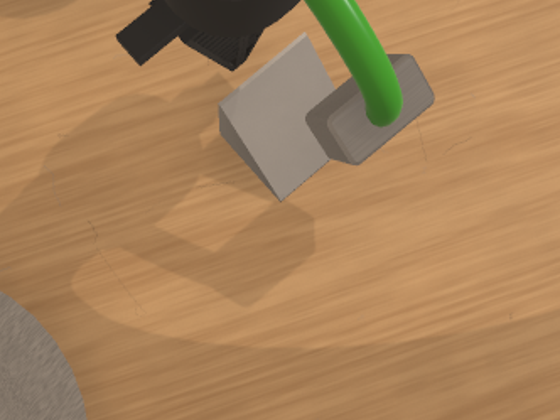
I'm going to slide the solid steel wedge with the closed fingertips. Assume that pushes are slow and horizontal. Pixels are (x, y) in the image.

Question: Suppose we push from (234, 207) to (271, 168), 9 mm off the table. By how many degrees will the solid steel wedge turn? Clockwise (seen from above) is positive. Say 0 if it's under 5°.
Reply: -10
